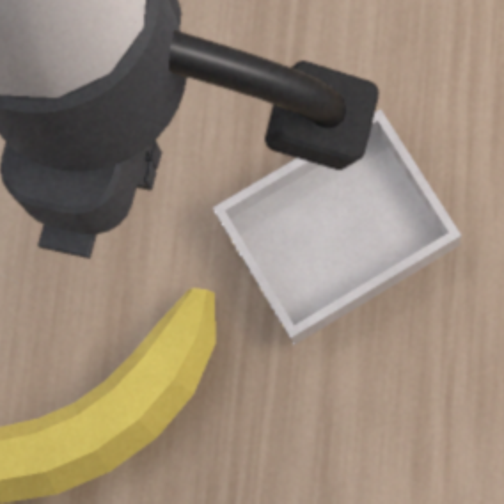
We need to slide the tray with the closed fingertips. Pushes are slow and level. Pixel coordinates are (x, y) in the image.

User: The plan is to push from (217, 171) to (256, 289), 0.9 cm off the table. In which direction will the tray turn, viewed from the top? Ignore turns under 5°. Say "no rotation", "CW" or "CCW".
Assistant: CCW
